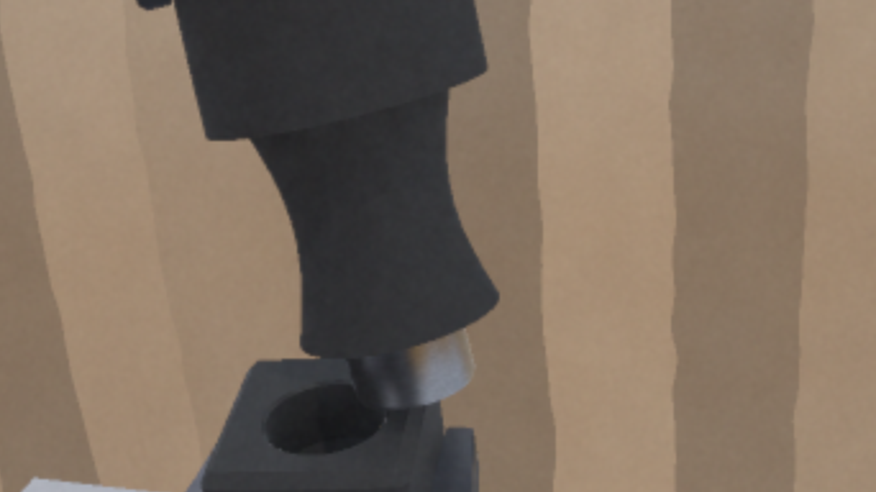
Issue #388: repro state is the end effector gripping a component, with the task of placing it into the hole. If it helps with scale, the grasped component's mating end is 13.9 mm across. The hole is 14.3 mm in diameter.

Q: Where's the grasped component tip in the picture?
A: [417, 386]
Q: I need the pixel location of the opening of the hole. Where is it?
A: [325, 416]
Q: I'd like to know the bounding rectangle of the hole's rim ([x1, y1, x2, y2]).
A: [264, 381, 386, 453]
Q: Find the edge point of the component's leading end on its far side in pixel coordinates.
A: [413, 367]
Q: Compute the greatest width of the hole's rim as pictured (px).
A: 123
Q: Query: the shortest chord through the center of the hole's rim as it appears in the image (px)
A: 68
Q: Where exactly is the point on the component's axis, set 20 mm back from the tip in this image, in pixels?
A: [373, 216]
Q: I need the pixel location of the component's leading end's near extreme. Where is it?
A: [421, 405]
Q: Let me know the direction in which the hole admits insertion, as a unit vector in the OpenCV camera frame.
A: [0.01, 0.86, 0.51]
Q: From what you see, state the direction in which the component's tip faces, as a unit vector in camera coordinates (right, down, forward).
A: [0.17, 0.93, 0.33]
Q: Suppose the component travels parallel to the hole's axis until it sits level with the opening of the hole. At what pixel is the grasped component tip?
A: [420, 407]
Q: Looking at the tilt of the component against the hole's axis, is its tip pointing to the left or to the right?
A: Right
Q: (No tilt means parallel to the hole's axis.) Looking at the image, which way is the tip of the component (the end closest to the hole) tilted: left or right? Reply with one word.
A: right
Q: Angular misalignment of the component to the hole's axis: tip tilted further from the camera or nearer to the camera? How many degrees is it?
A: 13.2° nearer
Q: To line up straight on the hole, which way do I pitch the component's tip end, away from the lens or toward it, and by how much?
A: Away from the lens, 13.2°
